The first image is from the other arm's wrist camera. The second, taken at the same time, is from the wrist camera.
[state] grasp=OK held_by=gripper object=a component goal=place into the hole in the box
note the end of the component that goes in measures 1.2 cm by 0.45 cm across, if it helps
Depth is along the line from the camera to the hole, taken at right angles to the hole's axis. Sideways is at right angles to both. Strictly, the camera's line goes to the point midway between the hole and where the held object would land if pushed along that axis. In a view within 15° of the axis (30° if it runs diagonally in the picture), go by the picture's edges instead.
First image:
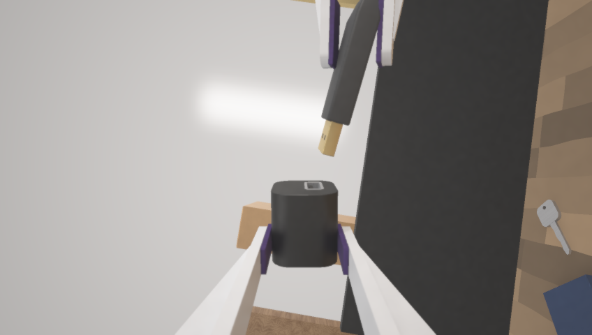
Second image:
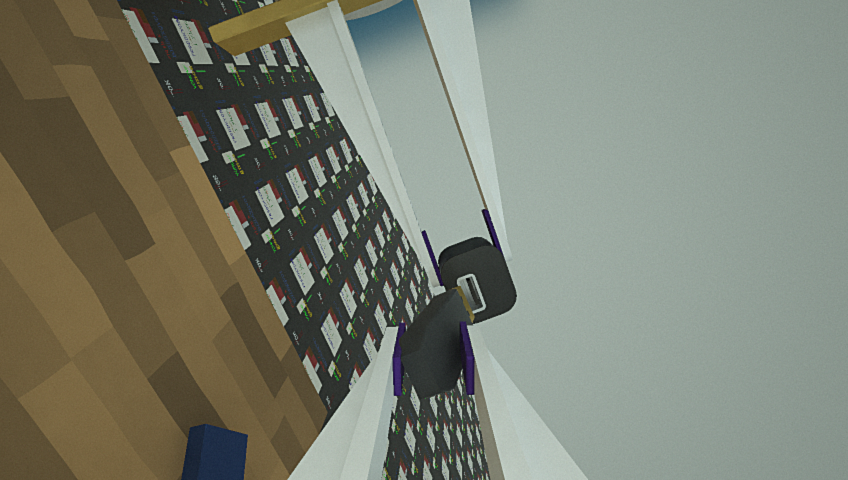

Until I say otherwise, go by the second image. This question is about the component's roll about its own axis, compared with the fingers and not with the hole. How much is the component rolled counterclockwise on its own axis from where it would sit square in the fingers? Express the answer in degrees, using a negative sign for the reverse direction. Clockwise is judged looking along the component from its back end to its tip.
24.2
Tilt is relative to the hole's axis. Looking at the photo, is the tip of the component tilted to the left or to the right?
To the right.
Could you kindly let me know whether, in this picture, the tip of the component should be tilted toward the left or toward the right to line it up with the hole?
The tip should be tilted toward the left.
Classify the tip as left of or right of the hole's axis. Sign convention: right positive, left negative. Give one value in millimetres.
-4.3
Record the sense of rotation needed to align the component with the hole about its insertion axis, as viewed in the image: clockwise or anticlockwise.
clockwise
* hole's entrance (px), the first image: [313, 185]
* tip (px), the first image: [325, 152]
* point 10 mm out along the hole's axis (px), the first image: [313, 159]
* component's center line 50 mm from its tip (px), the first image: [364, 13]
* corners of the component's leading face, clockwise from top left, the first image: [317, 148], [328, 151], [334, 157], [322, 154]
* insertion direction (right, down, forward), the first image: [0.01, 0.99, 0.14]
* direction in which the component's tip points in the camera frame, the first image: [-0.25, 0.95, 0.20]
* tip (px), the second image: [461, 303]
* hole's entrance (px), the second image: [471, 294]
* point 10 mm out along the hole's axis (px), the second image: [474, 301]
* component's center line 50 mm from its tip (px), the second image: [424, 367]
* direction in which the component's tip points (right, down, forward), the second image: [0.26, -0.16, 0.95]
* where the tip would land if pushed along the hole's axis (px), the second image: [458, 294]
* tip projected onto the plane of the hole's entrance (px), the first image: [325, 186]
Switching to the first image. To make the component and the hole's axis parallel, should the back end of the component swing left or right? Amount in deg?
left, 15.2°
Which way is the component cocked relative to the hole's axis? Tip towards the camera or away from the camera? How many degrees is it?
away, 2.4°
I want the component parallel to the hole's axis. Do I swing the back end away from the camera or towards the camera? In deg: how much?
away, 2.4°
